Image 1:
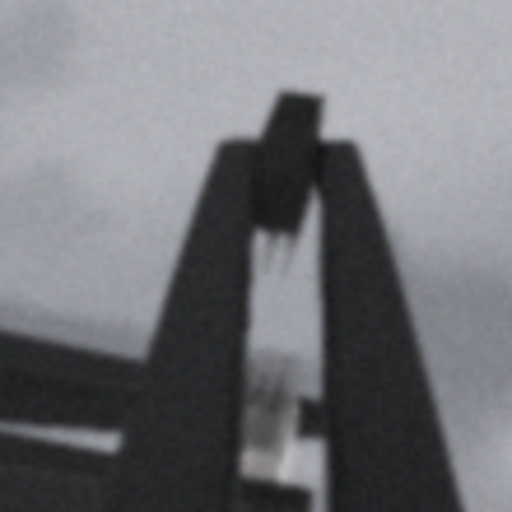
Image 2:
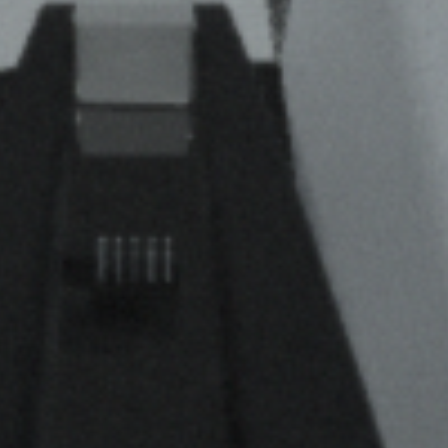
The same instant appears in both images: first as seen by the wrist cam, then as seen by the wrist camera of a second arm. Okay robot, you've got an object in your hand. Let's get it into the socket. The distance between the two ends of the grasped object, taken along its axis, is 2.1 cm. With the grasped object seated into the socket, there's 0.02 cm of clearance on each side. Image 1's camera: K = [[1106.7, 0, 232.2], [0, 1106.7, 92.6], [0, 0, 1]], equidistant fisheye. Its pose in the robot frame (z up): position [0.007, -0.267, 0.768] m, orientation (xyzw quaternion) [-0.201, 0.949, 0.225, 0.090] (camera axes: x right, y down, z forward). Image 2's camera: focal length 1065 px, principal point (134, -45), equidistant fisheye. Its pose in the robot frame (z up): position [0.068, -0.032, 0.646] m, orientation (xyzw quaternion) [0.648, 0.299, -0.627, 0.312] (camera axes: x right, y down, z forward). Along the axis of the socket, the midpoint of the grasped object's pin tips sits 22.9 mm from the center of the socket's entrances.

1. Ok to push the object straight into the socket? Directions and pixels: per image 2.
Yes. It's lined up and straight, so guide it straight in.
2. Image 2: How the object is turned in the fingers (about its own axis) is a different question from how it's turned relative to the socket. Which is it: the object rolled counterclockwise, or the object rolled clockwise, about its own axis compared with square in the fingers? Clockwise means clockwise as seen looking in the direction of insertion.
clockwise
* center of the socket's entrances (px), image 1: (271, 382)
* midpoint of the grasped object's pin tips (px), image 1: (282, 252)
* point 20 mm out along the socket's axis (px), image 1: (280, 270)
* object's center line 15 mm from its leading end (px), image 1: (290, 155)
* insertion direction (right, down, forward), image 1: [-0.05, 0.90, 0.43]
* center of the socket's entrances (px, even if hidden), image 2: (134, 137)
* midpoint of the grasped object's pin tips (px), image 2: (134, 245)
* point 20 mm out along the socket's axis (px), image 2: (134, 233)
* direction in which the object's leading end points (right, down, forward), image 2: [0.00, -0.83, -0.55]
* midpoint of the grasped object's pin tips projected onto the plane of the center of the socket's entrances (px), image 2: (134, 137)
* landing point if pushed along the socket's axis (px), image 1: (271, 382)
